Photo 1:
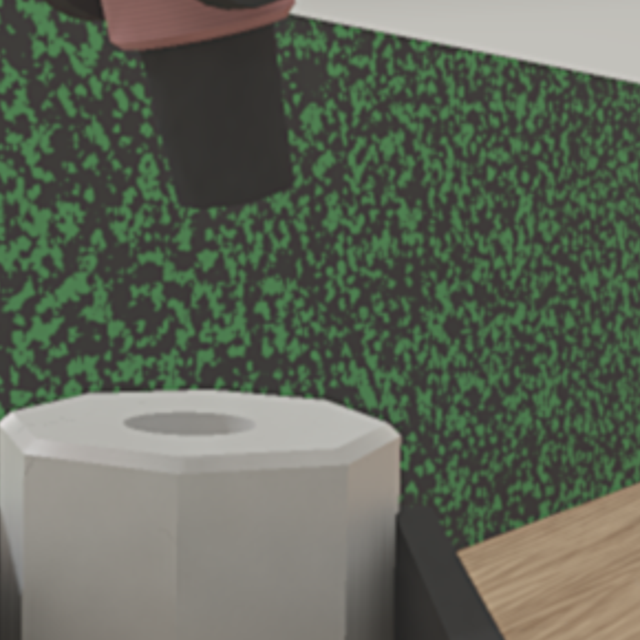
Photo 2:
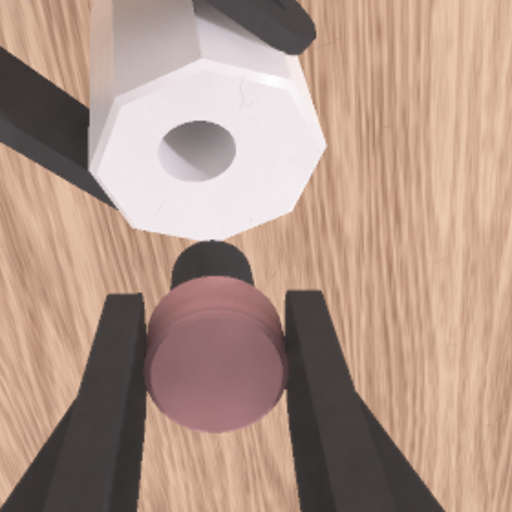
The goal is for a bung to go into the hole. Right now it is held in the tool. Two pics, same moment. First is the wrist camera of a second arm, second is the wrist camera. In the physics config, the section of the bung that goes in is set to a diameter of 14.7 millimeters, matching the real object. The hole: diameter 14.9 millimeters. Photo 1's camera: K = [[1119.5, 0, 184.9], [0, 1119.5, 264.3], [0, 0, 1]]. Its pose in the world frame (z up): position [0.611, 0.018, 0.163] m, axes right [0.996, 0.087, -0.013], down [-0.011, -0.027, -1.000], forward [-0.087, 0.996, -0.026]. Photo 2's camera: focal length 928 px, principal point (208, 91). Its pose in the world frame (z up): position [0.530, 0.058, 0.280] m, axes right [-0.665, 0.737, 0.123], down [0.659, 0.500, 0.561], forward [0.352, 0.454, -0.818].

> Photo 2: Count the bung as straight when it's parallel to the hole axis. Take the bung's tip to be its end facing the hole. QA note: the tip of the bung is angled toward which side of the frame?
Right
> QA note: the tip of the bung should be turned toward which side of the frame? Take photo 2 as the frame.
Left
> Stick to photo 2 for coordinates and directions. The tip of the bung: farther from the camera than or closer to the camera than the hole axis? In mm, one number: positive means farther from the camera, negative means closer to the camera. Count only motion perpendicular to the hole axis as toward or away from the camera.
6.2
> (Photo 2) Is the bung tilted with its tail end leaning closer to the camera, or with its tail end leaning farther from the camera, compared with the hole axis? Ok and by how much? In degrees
closer, 19 degrees
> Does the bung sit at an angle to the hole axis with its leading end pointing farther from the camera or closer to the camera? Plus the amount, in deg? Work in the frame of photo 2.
farther, 19 degrees
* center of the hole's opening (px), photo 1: (190, 423)
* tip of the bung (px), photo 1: (235, 190)
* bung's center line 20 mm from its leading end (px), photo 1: (201, 14)
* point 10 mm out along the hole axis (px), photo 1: (191, 333)
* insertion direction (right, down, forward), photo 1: [-0.01, 1.00, 0.04]
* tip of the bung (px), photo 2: (211, 276)
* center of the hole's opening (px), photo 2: (197, 152)
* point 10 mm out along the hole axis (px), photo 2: (202, 187)
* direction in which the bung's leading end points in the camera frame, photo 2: [-0.02, -0.29, 0.96]
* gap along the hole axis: 26.0 mm
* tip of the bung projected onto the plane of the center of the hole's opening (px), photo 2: (198, 177)
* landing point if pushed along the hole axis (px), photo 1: (232, 417)
